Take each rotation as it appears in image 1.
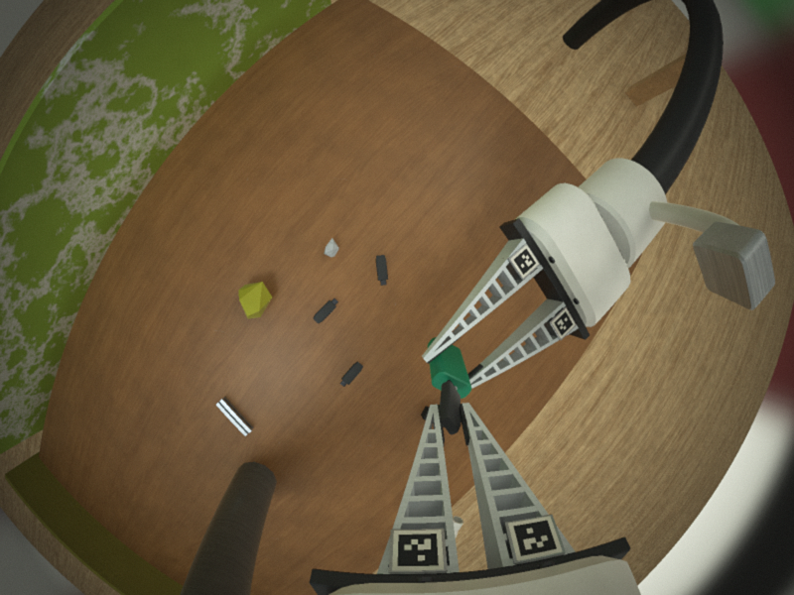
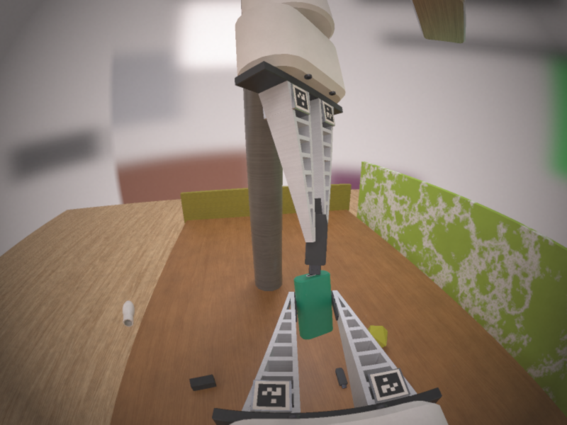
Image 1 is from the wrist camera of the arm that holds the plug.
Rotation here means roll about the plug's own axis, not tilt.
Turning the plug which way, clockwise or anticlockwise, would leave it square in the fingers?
Clockwise
